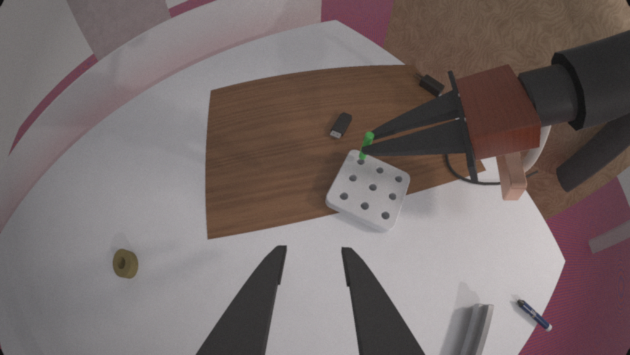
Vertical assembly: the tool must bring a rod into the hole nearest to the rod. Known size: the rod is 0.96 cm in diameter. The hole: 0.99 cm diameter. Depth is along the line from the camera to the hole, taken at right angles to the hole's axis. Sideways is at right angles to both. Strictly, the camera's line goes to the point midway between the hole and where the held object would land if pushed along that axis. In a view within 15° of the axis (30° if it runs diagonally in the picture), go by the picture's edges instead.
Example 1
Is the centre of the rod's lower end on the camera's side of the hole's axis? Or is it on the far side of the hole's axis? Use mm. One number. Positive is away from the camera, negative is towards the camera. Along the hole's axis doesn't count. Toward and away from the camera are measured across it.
1.9

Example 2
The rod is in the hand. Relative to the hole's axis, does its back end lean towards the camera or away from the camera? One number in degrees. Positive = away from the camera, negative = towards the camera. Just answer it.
-1

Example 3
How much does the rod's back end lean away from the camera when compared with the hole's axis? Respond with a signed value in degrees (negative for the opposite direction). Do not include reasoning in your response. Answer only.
-1
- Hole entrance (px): (360, 161)
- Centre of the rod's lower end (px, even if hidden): (362, 156)
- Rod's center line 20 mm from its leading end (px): (365, 147)
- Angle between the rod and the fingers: 46°
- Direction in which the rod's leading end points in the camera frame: [-0.01, 0.45, 0.89]
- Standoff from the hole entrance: 7.6 mm
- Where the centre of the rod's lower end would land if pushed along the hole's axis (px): (361, 160)
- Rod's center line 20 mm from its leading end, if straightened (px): (365, 147)
